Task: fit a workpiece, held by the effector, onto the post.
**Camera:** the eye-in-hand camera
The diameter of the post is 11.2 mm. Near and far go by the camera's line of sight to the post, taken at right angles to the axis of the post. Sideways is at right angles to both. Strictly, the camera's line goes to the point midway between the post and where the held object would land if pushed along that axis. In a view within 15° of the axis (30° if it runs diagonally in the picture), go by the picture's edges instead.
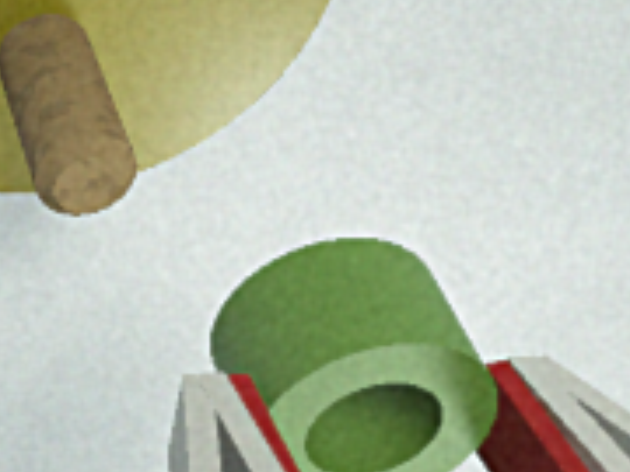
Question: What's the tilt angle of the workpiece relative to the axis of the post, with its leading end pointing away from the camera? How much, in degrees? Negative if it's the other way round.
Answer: 0.1
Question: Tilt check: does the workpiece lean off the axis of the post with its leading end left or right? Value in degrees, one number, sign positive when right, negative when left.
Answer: -0.1
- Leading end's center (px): x=321, y=321
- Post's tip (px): x=89, y=185
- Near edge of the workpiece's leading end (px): x=294, y=246
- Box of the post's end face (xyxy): [54, 157, 124, 213]
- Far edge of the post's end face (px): x=100, y=209
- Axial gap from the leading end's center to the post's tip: 29.2 mm
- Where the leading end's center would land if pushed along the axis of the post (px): x=232, y=135
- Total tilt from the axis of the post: 0.1°
